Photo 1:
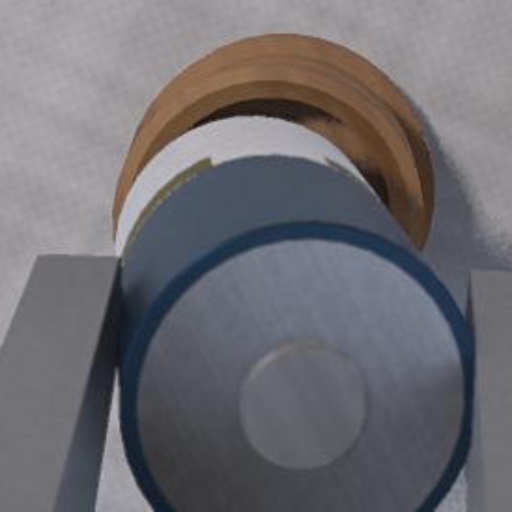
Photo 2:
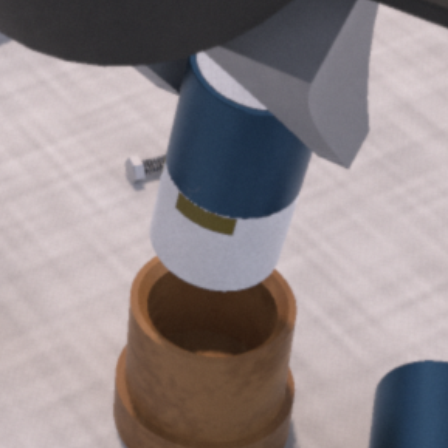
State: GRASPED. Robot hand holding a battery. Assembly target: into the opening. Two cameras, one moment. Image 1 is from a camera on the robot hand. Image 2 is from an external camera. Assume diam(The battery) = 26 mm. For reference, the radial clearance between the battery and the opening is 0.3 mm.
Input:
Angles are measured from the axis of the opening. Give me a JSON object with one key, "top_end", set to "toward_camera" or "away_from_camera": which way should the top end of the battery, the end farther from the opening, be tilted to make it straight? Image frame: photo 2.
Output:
{"top_end": "away_from_camera"}
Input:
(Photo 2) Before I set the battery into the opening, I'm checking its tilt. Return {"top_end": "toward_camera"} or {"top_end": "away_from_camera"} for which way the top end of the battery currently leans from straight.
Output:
{"top_end": "toward_camera"}
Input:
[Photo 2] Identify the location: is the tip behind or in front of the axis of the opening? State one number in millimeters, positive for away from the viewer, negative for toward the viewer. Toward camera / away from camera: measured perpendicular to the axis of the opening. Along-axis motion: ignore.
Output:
0.5
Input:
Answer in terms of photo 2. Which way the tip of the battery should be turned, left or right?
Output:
It should be turned to the right.
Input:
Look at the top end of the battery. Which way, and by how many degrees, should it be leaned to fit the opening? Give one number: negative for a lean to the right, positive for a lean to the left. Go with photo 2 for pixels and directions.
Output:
+6°
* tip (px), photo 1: (248, 246)
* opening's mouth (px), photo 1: (268, 221)
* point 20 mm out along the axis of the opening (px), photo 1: (257, 252)
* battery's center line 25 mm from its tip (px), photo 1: (271, 311)
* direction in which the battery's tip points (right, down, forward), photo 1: [-0.17, -0.07, 0.98]
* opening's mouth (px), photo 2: (212, 301)
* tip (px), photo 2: (214, 239)
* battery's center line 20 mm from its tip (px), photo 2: (232, 173)
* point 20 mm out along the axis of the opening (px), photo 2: (220, 229)
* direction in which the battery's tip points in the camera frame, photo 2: [-0.05, 0.72, 0.69]
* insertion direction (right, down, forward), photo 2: [0.02, 0.81, 0.59]
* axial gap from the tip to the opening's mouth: 16.8 mm
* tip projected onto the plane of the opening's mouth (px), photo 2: (208, 299)
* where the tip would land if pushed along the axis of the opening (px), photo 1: (258, 221)
